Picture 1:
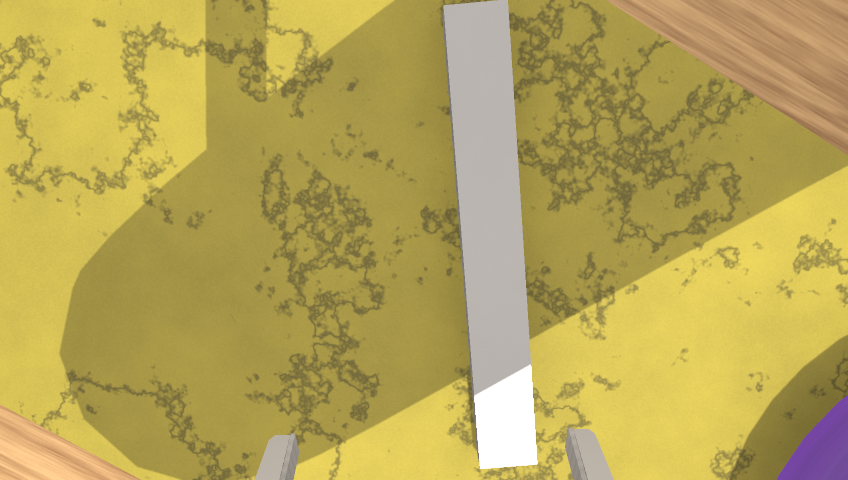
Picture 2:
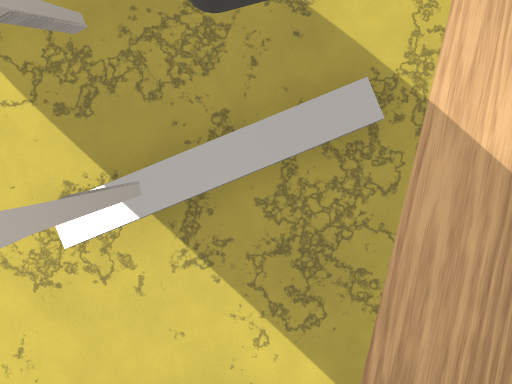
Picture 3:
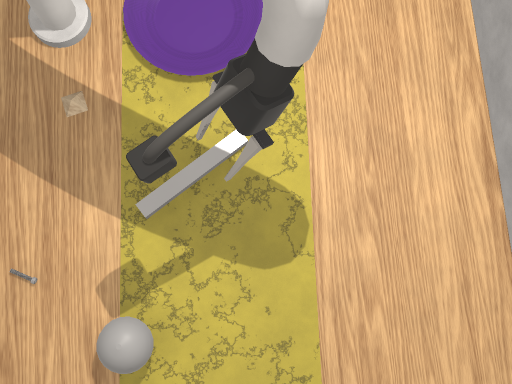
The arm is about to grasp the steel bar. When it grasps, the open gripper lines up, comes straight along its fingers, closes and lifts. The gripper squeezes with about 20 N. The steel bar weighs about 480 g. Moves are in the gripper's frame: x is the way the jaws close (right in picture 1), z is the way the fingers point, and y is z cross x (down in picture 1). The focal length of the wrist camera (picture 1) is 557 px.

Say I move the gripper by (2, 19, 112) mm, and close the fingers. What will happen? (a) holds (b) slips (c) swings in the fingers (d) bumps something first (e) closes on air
d

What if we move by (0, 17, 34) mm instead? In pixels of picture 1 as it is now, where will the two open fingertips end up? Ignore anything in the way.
(327, 378) and (533, 374)

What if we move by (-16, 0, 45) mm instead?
(269, 311) and (475, 307)
